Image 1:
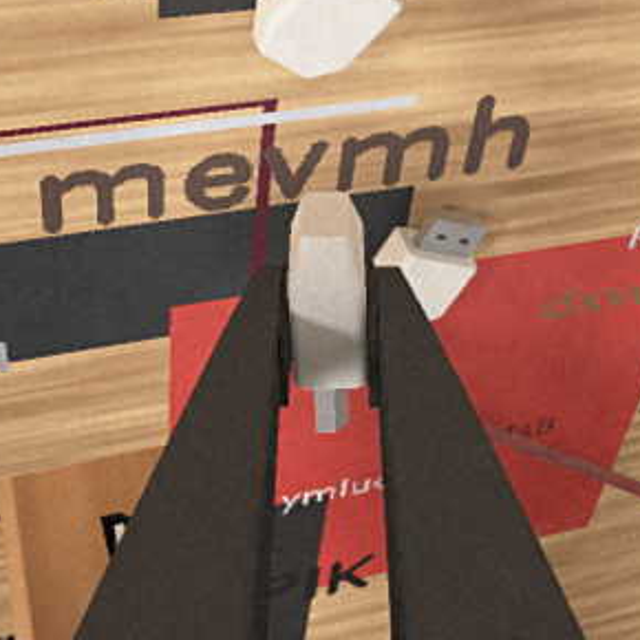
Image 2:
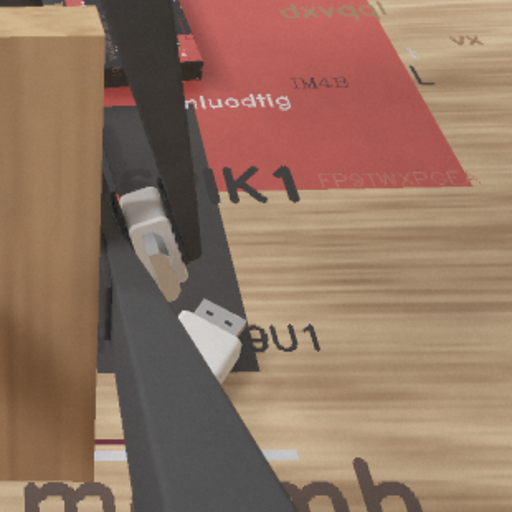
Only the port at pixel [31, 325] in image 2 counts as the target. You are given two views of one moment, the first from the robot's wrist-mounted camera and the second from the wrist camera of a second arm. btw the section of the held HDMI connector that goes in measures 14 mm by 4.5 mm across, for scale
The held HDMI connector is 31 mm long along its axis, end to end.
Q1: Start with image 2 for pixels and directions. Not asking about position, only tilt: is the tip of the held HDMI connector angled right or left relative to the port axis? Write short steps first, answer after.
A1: Tip at [166, 277]
30 mm back along its center line: [144, 211]
If it were straight, that would be at [147, 213]
The difference has a component of 3.3 px left
At about 3.87 px/mm, that's 3.3 / 3.87 = 0.9 mm
Its tail end leans asin(0.9 / 30) = 2° that way, so its tip points right
Answer: Right
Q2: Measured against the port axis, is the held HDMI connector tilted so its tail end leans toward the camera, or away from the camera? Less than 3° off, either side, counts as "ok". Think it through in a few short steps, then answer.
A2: Tip at [166, 277]
30 mm back along its center line: [144, 211]
If it were straight, that would be at [147, 213]
The difference has a component of 2.4 px toward the camera
At about 3.37 px/mm, that's 2.4 / 3.37 = 0.7 mm
Its tail end leans asin(0.7 / 30) = 1° that way, so its tip points away from the camera
Answer: ok
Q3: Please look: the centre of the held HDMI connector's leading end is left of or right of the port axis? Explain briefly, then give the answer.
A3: Tip at [166, 277], port at [31, 325]
Gap along the axis ≈ 17.6 mm
Pushed straight in, it lands at [179, 323]
Its miss has a component of 146.3 px right
Scale that way ≈ 4.74 px/mm
Offset = 146.3 / 4.74 = 30.9 mm
Answer: Right
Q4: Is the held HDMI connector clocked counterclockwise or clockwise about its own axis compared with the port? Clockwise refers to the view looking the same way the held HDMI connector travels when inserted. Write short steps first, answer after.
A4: Across its tip, its midline runs from [156, 280] to [175, 274]
Matched to the port, that would run from [156, 277] to [176, 276]
So it's rolled about 19° clockwise
Answer: Clockwise
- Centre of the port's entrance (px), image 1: [125, 546]
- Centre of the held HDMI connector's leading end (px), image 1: [332, 401]
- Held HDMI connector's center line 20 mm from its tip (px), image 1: [327, 281]
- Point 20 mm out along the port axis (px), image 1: [114, 429]
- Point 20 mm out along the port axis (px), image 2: [30, 273]
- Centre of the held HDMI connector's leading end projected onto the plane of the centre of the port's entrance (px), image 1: [333, 500]
